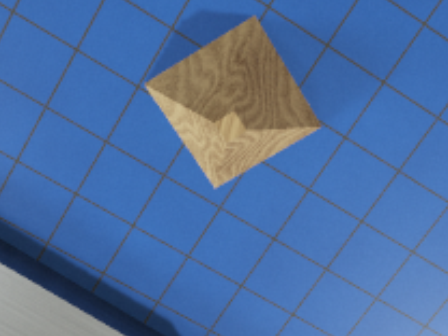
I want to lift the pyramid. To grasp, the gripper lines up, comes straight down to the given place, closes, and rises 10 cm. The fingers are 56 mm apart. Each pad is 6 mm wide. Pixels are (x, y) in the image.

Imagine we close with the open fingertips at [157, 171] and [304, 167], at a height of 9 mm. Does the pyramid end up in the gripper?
No.
